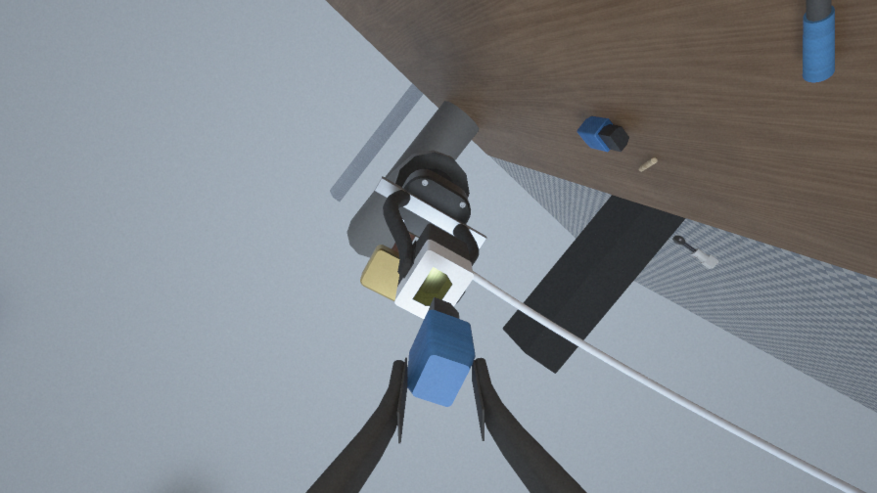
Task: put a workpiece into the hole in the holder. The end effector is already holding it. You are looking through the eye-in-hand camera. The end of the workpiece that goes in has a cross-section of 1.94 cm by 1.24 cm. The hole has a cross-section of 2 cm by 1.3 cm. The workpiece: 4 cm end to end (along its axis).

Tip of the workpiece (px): (439, 320)
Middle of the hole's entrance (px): (433, 289)
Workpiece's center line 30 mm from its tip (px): (440, 364)
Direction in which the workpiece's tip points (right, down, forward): [-0.01, -0.35, 0.94]
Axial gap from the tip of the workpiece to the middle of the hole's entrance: 29.4 mm
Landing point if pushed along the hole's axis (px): (438, 289)
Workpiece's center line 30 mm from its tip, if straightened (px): (440, 364)
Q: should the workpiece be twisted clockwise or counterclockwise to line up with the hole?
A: clockwise
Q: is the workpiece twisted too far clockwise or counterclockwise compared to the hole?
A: counterclockwise
